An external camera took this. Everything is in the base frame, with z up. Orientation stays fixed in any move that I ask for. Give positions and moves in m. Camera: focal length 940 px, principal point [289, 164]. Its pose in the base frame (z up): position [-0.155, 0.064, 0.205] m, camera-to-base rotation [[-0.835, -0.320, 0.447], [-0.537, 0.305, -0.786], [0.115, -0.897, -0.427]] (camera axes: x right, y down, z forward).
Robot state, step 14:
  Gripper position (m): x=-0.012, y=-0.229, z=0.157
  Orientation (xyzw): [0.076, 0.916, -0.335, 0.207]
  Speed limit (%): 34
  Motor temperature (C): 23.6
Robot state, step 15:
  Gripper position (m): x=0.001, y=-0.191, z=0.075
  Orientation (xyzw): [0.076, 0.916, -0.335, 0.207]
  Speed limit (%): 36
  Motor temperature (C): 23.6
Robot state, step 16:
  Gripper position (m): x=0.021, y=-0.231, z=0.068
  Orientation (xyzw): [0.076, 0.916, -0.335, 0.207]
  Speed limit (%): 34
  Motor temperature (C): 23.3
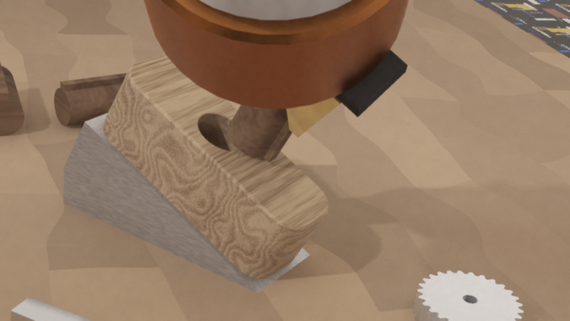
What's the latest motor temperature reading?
23.3 C

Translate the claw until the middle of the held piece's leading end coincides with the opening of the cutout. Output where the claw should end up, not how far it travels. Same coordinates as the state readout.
x=0.030, y=-0.224, z=0.070

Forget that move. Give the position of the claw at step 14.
x=-0.012, y=-0.229, z=0.157
